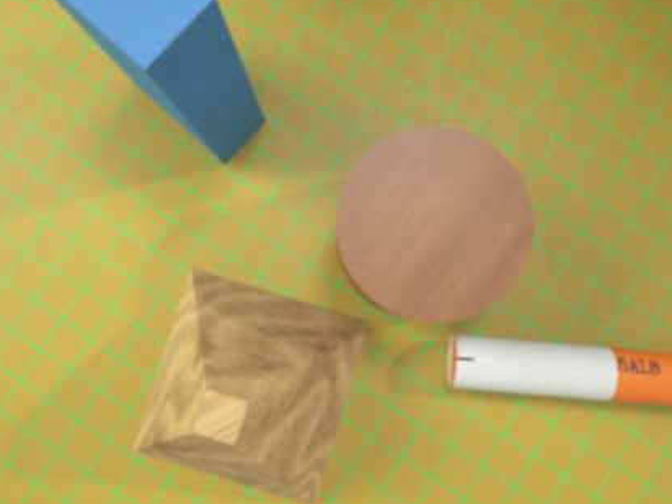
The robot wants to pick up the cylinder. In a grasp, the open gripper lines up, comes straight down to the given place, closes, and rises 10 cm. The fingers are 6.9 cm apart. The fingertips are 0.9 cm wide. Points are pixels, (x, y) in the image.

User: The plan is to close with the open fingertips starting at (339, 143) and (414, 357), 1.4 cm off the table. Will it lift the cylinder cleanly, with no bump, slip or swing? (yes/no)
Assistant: yes
